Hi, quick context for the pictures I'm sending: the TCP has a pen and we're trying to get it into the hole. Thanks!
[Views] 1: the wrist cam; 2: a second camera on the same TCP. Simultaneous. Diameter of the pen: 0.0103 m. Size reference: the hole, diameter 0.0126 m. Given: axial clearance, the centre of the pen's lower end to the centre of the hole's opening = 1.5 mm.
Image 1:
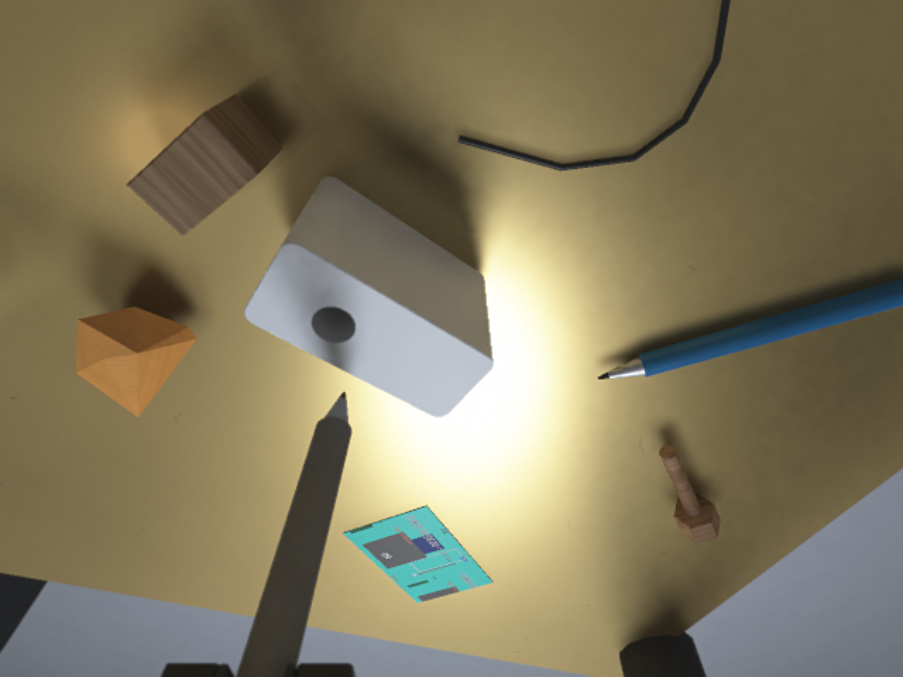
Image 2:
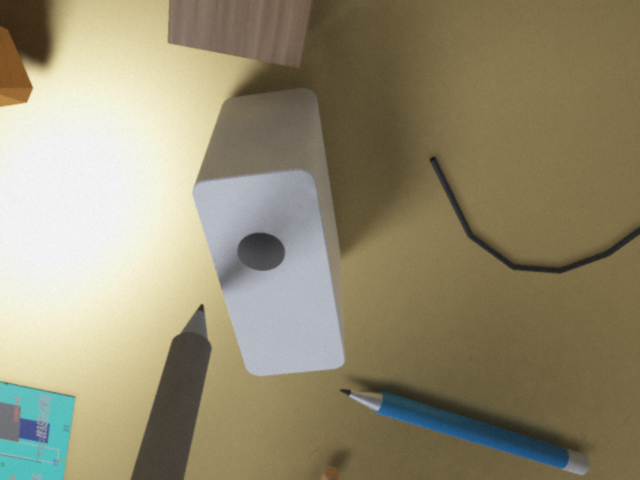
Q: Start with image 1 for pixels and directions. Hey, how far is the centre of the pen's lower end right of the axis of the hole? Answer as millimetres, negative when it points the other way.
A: 8.4

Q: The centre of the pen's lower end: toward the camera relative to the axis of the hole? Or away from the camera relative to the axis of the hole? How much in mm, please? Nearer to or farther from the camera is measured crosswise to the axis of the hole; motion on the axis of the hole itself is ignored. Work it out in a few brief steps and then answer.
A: Image 1: leading end at (344, 392), hole at (333, 325)
Image 2: leading end at (202, 305), hole at (261, 252)
Let g be the gap along the axis, d the offset away from image 1's camera, and s the offset to the right in image 1
s ≈ 8.4 mm
In image 1 it looks 18.9 mm out along the axis: 0.59 g + 0.81 d - 0.04 s = 18.9
In image 2 it looks -14.1 mm across the axis (right is positive): -0.83 d + 0.56 s = -14.1
Solving: g = 1.5 mm, d = 22.7 mm
Answer: 22.7 mm away

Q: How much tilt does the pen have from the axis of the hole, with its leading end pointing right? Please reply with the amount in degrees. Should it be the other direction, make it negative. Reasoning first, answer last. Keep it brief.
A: Leading end at (344, 392)
50 mm back along its center line: (304, 536)
If it were straight, that would be at (307, 537)
The difference has a component of 3.4 px left
At about 4.4 px/mm, that's 3.4 / 4.4 = 0.8 mm
Its tail end leans asin(0.8 / 50) = 1° that way, so its leading end points right
Answer: 1

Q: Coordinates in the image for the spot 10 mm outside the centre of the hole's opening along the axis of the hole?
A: (326, 346)

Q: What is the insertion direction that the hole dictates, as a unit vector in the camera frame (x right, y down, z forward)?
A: [0.00, -0.58, 0.81]

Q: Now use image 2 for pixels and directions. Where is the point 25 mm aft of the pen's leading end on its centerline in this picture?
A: (184, 373)

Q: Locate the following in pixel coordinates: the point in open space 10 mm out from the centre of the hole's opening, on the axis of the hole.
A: (258, 276)

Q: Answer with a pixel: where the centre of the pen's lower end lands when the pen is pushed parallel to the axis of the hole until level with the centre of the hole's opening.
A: (203, 301)

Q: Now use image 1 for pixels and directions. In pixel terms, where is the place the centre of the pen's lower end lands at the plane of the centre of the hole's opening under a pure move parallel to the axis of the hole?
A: (345, 389)
